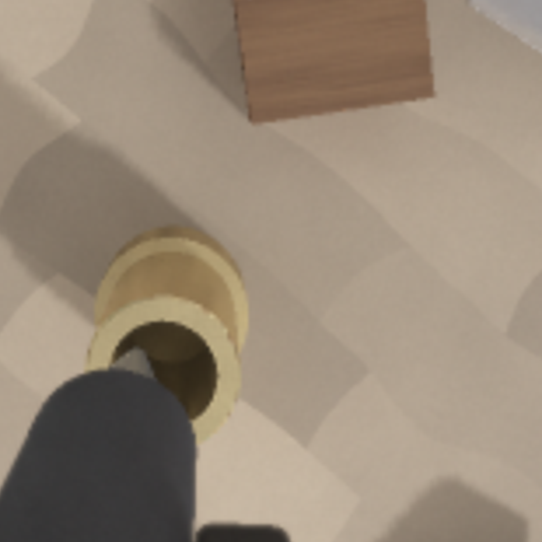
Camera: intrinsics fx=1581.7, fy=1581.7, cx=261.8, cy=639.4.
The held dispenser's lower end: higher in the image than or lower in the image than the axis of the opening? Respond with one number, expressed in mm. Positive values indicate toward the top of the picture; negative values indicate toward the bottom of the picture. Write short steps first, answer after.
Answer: Tip at (136, 357), opening at (163, 375)
Gap along the axis ≈ 7.0 mm
Pushed straight in, it lands at (138, 347)
Its miss has a component of 28.1 px toward the top of the picture
Scale that way ≈ 8.13 px/mm
Offset = 28.1 / 8.13 = 3.5 mm
=> 3.5
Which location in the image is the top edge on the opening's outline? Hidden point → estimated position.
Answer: (161, 320)
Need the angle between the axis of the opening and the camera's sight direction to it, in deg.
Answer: 11
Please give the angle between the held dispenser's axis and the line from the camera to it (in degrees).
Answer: 10
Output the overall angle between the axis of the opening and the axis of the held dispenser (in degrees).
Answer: 0
